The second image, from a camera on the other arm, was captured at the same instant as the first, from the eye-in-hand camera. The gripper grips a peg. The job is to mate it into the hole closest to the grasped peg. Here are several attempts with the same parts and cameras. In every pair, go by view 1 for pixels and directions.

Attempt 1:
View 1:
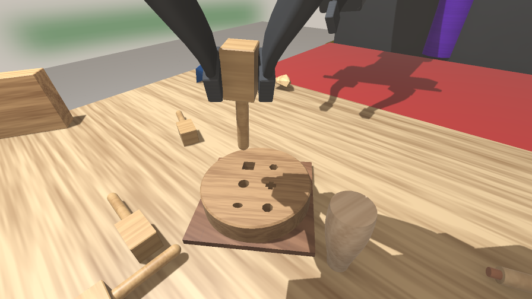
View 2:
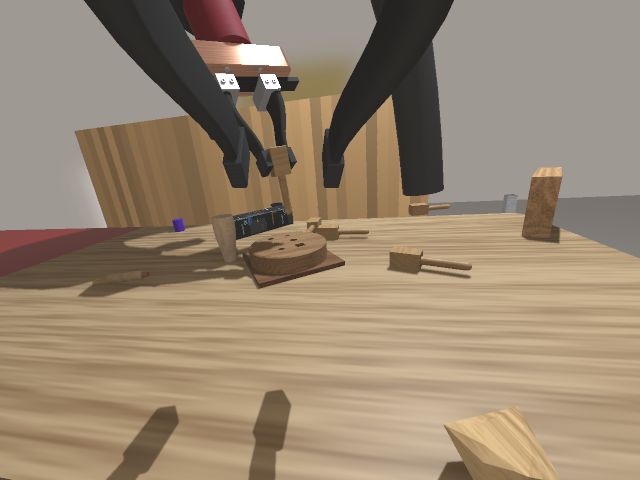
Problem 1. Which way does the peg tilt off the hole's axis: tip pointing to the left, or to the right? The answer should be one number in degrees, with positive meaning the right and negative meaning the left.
-4
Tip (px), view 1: (243, 148)
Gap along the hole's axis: 29 mm

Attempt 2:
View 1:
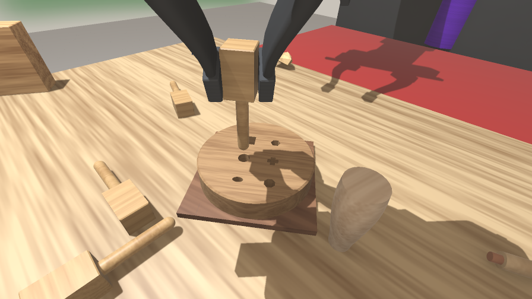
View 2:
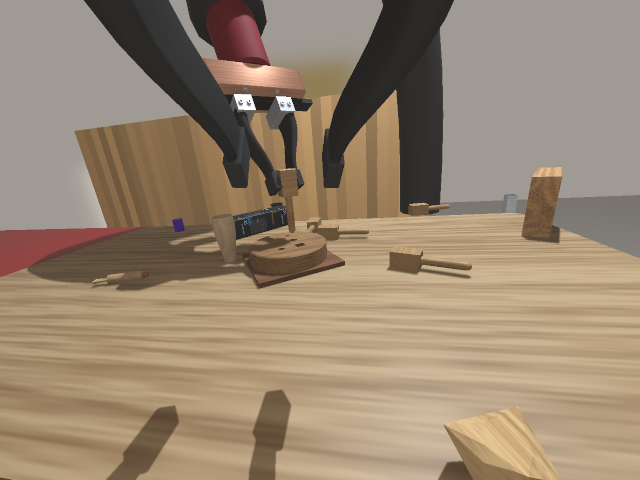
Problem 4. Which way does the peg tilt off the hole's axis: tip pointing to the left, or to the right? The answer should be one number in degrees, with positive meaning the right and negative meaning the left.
0
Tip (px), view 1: (243, 148)
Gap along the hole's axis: 8 mm

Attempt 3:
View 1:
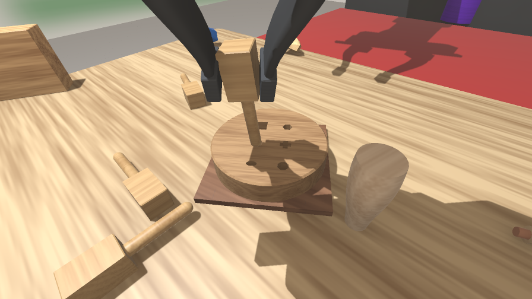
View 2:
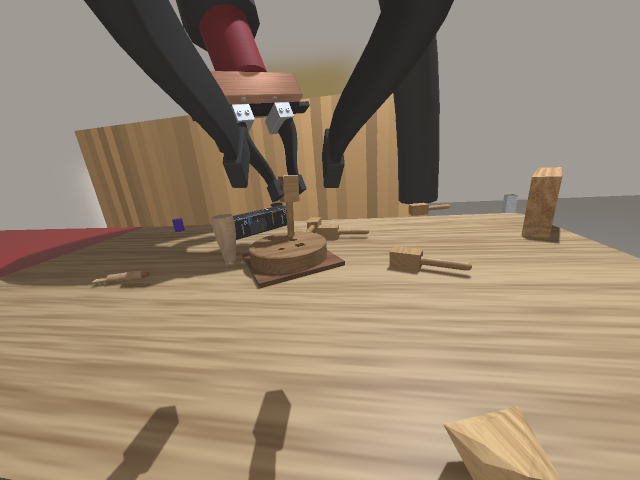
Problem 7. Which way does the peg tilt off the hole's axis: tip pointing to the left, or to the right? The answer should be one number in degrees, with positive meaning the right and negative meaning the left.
5
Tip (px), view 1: (256, 145)
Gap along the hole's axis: 1 mm

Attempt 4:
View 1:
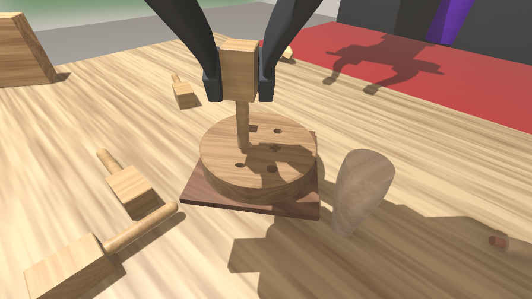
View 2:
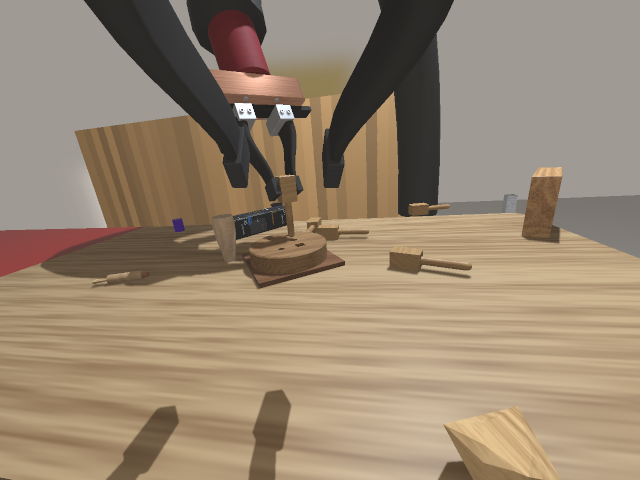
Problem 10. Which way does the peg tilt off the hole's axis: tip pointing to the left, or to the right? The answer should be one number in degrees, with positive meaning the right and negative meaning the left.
0
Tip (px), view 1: (243, 148)
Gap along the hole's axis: 2 mm

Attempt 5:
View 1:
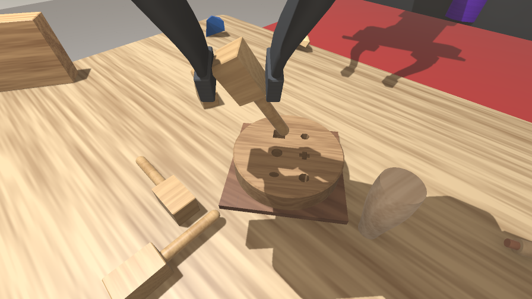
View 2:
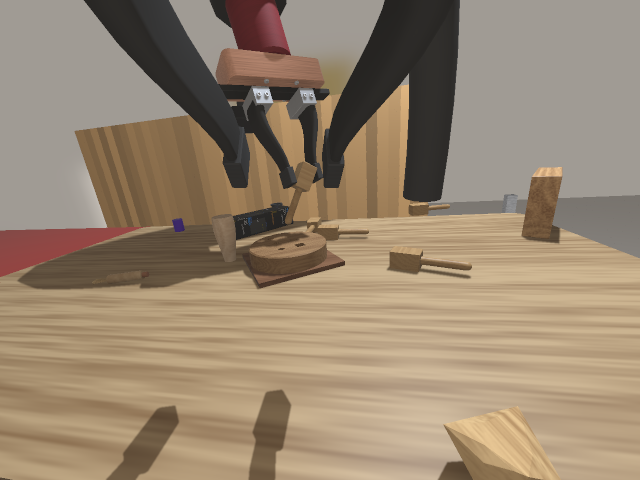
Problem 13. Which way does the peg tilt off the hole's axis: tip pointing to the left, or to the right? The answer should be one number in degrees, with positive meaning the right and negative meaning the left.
30
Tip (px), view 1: (286, 133)
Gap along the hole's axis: 19 mm
